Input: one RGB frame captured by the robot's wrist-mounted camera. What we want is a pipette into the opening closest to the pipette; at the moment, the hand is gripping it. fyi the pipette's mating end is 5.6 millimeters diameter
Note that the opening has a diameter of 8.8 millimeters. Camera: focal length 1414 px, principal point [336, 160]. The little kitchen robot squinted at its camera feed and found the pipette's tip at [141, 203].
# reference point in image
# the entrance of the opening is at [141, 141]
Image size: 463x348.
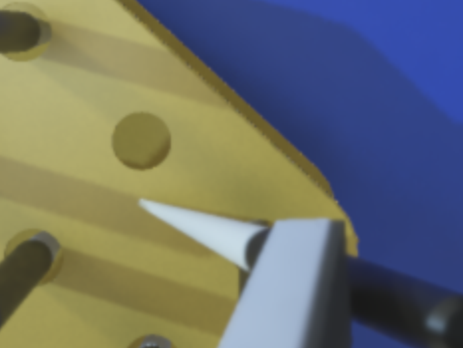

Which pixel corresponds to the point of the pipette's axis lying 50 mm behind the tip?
[257, 249]
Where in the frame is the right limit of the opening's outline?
[171, 141]
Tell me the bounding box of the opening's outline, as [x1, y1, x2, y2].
[111, 111, 171, 170]
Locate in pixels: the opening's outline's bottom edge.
[142, 170]
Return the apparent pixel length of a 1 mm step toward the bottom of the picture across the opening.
6.7
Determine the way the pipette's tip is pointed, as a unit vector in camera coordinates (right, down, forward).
[-0.39, -0.08, 0.92]
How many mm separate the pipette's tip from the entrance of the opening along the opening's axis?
Unclear from nearly end-on: about 0 to 15 mm. A side view would settle it.
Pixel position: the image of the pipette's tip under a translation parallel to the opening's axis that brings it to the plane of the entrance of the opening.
[143, 200]
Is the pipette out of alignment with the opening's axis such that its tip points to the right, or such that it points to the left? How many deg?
Left, 19 degrees
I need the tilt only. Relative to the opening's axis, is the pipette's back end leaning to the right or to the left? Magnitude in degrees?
Right, 19 degrees
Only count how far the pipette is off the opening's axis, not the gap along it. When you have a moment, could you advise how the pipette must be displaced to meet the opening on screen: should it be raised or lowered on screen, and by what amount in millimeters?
Raised, 8.8 mm
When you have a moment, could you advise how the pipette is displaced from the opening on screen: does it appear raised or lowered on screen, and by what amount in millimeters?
Lowered, 8.8 mm
